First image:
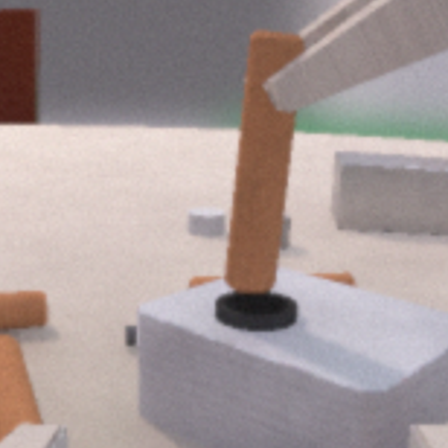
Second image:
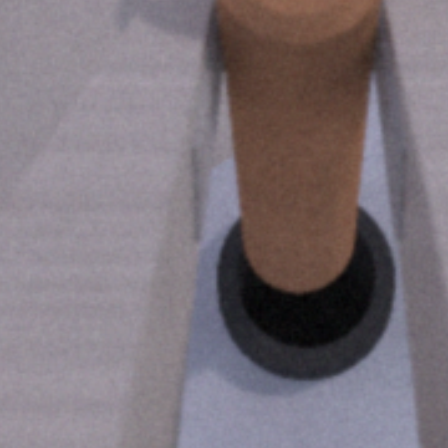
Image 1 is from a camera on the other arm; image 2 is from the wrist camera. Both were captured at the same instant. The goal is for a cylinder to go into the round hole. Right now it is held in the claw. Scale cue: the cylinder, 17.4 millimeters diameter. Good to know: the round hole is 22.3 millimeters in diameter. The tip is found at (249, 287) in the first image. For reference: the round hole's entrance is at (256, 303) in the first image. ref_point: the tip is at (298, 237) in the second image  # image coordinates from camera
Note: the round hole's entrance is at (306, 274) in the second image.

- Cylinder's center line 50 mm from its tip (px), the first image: (265, 141)
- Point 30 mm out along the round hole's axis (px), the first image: (261, 218)
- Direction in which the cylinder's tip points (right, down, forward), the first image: [-0.11, 0.95, 0.30]
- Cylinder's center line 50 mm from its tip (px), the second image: (298, 104)
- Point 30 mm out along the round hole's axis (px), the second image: (308, 193)
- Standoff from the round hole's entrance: 6 mm
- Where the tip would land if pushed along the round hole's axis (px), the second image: (298, 253)
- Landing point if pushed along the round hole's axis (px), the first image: (248, 304)

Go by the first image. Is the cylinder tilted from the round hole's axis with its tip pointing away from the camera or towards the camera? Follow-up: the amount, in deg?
Towards, 1°

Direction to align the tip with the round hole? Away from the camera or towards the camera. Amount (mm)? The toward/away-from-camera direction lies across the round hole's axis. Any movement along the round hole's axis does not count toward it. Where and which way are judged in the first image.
Away, 2 mm

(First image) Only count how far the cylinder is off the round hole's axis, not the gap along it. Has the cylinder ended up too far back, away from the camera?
No

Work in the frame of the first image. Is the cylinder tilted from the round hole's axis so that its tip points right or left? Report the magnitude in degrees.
Left, 4°

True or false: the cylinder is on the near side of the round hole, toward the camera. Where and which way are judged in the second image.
False
